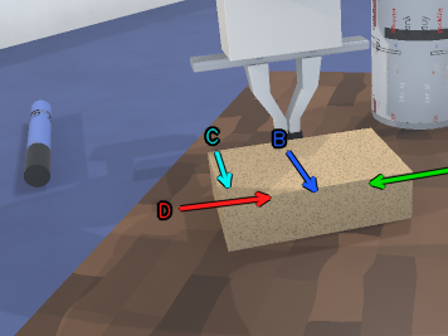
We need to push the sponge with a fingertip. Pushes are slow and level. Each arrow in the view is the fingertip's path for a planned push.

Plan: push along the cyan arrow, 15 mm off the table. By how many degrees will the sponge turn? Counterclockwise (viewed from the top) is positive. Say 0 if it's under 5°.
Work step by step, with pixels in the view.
The push goes from (217, 153) to (227, 185).
In the view, it goes mostly down.
The center of mass is at (306, 184).
The push's line passes left of the center of mass.
Pushing down, left of the center of mass, turns it counterclockwise.
Answer: 18
